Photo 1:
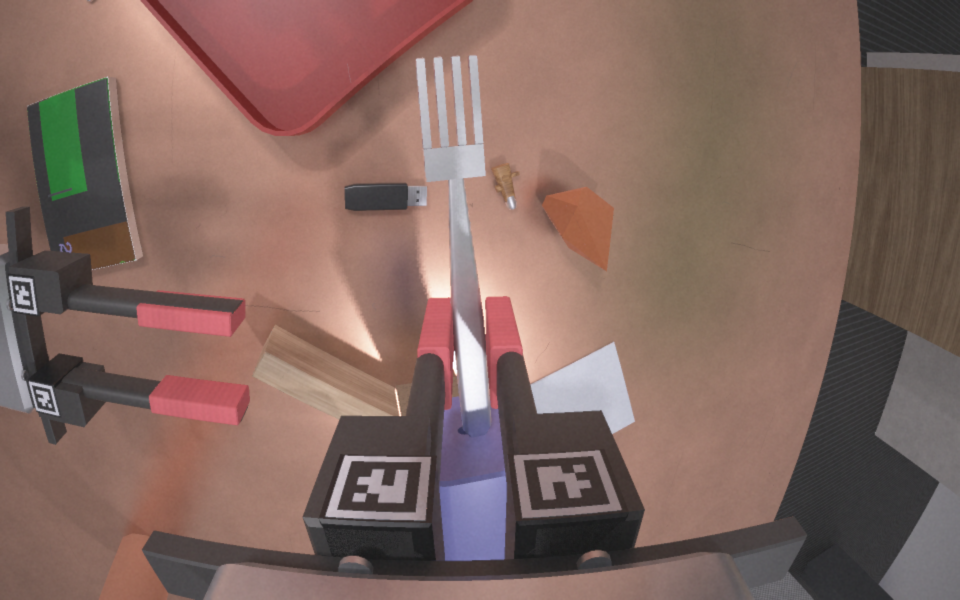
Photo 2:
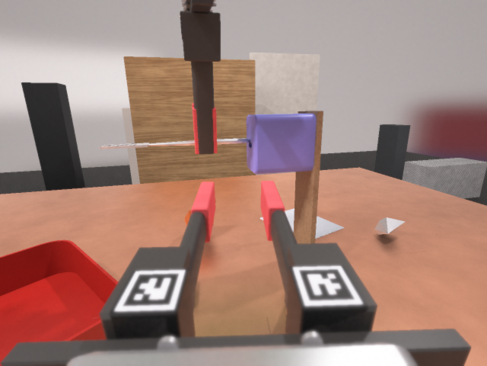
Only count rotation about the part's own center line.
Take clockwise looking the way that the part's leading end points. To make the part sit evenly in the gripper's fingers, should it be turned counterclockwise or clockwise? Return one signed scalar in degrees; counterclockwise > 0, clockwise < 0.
-13

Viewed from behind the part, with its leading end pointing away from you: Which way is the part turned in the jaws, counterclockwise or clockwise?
counterclockwise

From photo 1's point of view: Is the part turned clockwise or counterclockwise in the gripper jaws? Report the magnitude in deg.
counterclockwise, 13°

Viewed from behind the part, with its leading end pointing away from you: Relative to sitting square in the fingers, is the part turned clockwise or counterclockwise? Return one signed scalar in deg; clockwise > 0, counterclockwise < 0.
-13
